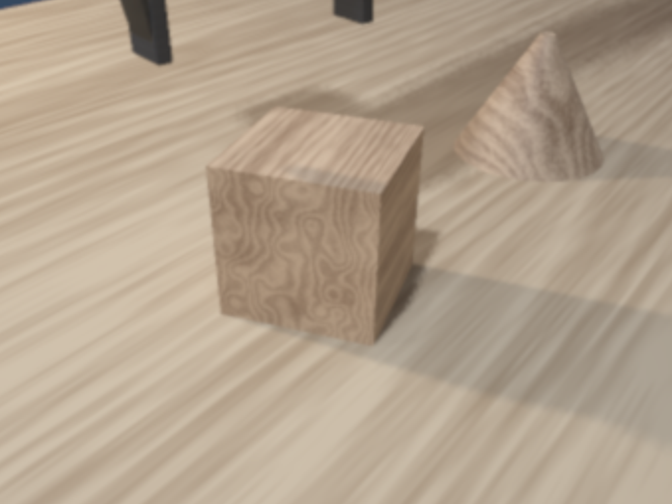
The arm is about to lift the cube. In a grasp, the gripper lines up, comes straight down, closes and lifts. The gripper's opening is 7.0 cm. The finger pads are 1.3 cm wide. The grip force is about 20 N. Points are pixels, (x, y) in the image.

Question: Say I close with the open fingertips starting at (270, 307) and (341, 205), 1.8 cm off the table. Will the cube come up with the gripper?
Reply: Yes.
